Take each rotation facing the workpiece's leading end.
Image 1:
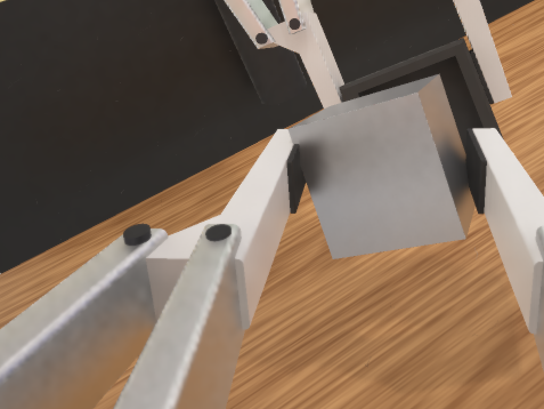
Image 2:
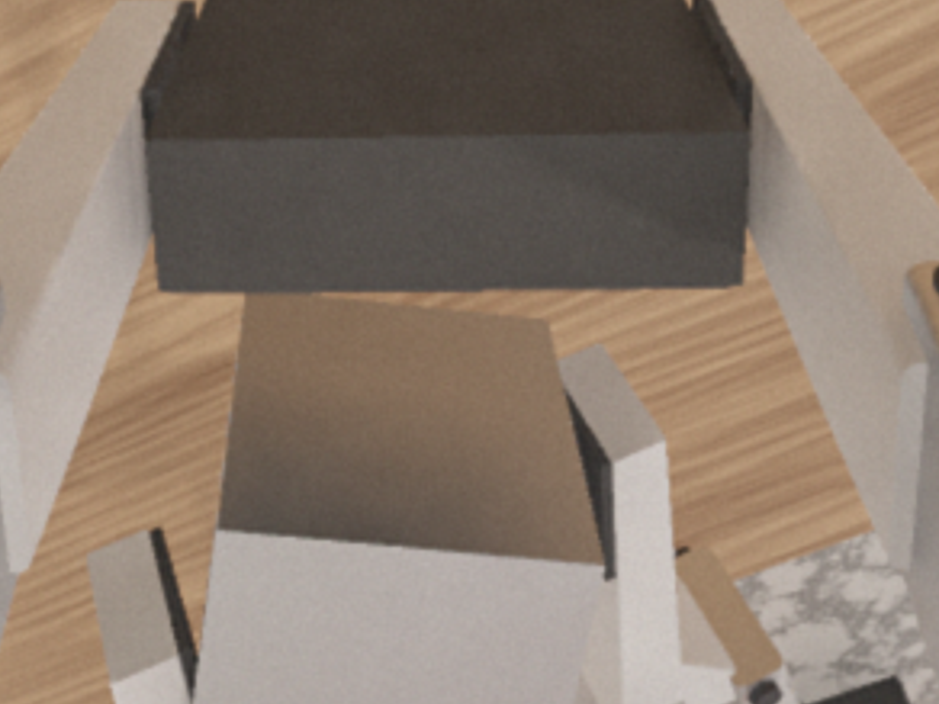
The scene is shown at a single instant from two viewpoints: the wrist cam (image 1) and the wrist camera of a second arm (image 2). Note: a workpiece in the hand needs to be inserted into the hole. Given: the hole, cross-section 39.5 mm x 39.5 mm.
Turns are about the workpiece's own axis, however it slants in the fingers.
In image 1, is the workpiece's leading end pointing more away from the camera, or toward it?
away

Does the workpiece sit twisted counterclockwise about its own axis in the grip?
no
